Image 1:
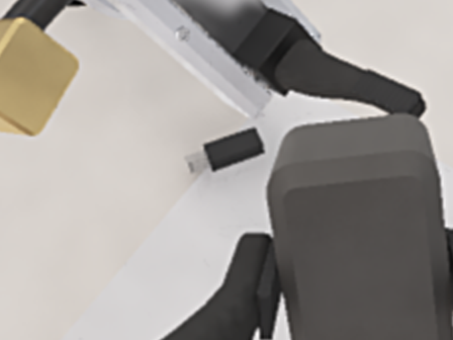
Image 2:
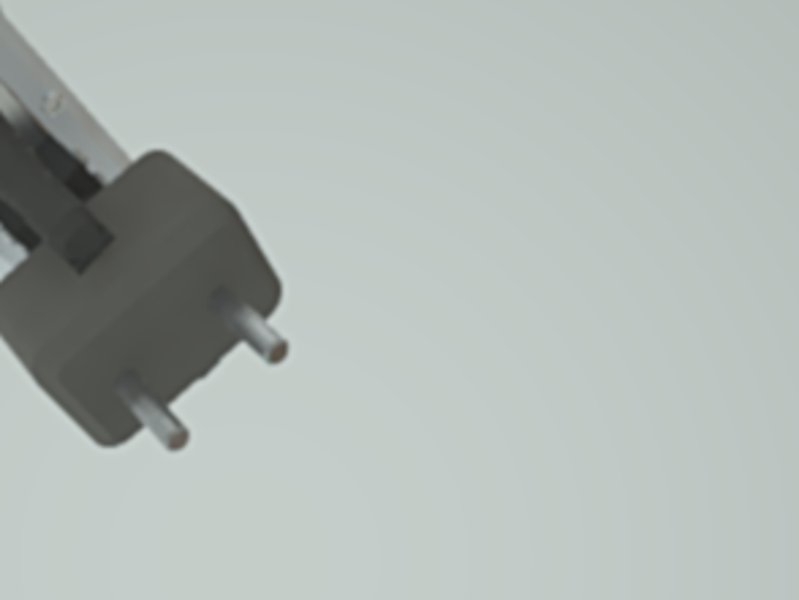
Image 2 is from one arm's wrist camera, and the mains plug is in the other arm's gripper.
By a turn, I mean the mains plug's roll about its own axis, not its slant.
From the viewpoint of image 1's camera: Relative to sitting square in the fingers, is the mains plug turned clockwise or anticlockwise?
Anticlockwise
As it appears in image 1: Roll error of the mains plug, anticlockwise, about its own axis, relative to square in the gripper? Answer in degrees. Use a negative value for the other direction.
+6.7
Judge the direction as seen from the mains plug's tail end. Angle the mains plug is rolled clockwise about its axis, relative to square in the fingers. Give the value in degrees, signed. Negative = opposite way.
-6.7
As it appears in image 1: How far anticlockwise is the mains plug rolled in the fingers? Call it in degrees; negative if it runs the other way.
+6.7
